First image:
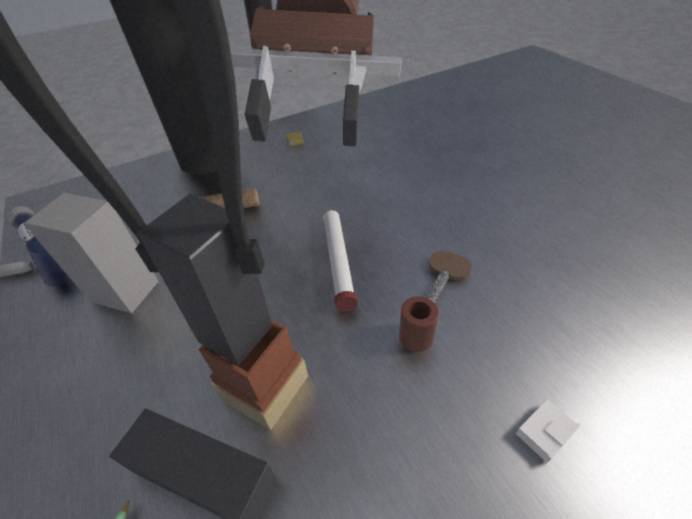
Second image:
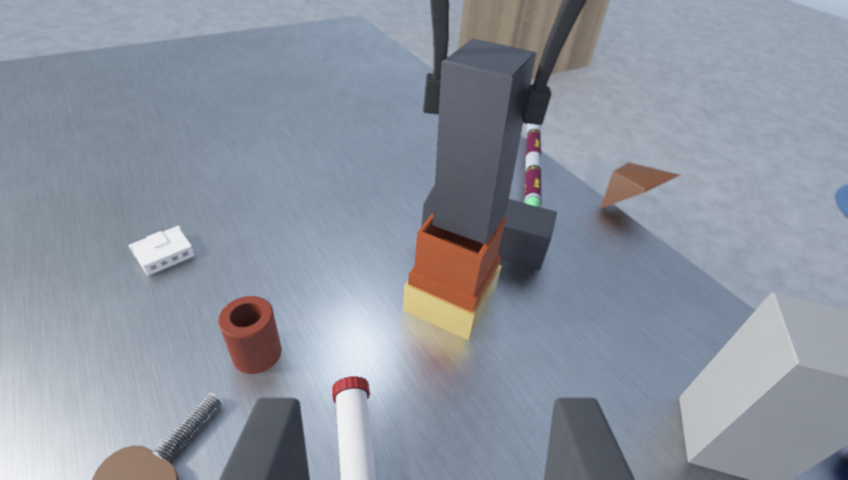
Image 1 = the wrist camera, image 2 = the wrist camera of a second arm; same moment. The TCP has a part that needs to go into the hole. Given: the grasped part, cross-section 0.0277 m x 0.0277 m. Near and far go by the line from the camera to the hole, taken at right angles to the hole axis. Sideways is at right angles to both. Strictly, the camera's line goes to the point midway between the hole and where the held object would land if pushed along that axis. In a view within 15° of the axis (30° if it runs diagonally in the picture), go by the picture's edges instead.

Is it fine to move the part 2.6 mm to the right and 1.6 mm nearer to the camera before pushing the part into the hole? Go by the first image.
No. Swing the part's top 2° further from the camera, pivoting on its tip. Then make that move, and push it straight in.

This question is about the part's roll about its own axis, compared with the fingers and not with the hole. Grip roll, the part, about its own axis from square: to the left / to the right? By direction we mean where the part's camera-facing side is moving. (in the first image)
left

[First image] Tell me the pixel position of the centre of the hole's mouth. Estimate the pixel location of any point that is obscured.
[243, 338]

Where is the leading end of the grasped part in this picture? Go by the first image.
[236, 334]

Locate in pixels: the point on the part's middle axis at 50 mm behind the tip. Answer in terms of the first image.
[211, 274]

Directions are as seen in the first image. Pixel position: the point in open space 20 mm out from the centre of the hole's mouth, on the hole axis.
[233, 316]

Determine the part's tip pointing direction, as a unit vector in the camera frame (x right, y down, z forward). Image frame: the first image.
[0.00, 0.66, 0.75]

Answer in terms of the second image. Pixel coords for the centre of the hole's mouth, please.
[463, 224]

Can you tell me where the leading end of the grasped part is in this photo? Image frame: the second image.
[470, 219]

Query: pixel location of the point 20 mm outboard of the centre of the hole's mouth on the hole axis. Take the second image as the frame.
[468, 192]

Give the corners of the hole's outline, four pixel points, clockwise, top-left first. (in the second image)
[449, 199], [499, 218], [478, 252], [424, 231]

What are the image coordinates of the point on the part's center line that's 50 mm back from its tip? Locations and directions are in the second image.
[481, 128]

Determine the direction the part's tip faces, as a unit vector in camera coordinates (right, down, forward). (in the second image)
[-0.04, 0.74, 0.67]

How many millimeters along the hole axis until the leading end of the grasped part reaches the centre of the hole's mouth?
3.7 mm

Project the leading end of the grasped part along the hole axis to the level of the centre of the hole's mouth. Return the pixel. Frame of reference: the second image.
[469, 224]

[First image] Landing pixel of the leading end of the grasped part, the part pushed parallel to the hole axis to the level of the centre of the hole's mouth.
[237, 338]
